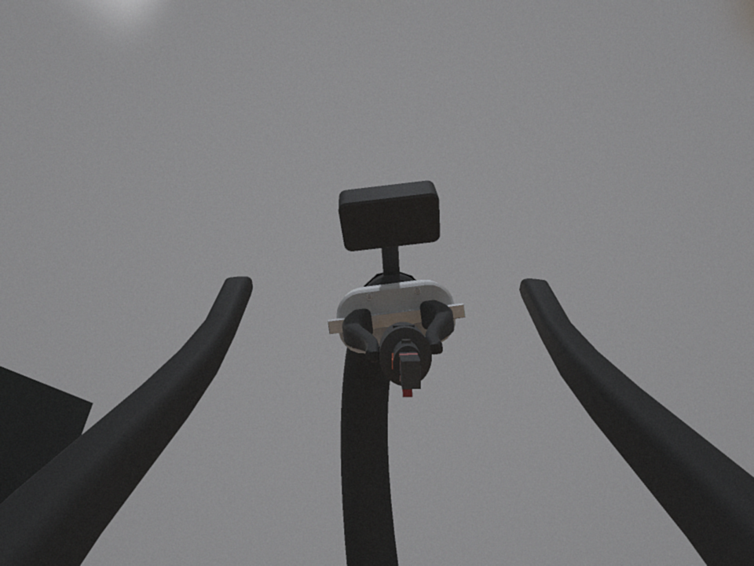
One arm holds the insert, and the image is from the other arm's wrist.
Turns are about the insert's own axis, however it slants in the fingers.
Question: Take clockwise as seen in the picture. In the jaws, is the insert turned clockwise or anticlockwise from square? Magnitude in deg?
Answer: Clockwise, 6 degrees
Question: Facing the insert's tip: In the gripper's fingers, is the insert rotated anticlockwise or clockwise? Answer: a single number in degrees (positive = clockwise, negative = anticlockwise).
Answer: 6
